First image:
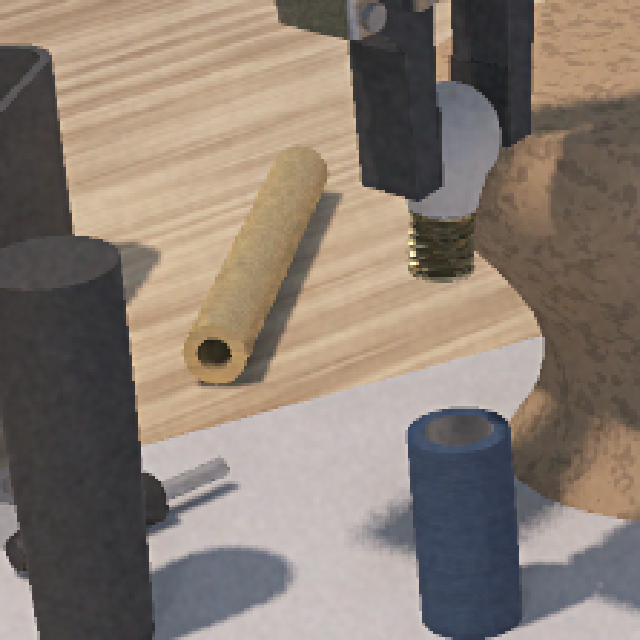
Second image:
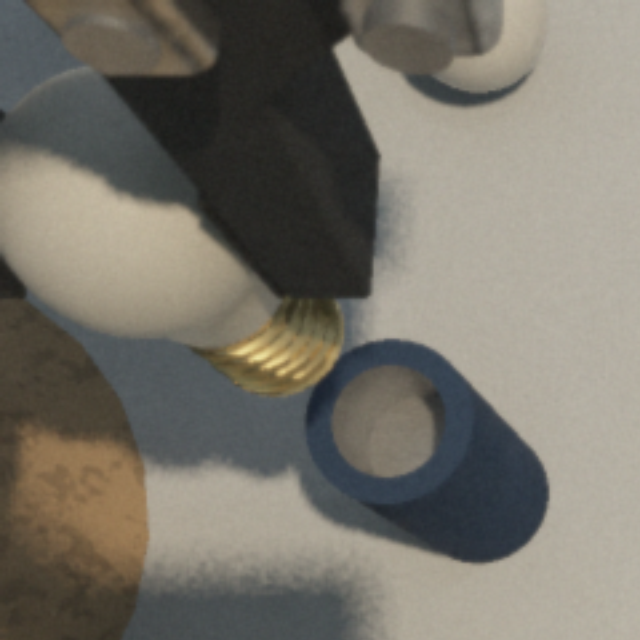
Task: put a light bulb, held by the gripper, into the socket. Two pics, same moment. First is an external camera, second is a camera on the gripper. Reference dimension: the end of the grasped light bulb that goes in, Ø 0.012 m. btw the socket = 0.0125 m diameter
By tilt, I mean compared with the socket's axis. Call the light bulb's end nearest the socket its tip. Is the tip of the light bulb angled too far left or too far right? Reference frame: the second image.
Too far right
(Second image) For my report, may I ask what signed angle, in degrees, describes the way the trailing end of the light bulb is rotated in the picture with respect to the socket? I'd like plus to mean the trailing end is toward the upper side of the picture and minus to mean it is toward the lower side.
+5°
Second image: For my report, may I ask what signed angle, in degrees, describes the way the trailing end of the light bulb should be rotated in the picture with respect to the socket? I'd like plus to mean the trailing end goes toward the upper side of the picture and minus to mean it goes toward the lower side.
-5°
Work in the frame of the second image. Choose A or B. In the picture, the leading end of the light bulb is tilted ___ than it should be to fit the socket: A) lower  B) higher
A
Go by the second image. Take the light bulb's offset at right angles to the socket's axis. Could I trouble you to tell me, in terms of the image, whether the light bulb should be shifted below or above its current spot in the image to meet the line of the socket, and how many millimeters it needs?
Above, 1 mm
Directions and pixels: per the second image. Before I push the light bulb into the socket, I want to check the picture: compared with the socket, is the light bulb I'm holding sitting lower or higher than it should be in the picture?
lower
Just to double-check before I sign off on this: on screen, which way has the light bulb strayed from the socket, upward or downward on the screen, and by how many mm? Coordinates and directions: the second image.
Downward, 1 mm
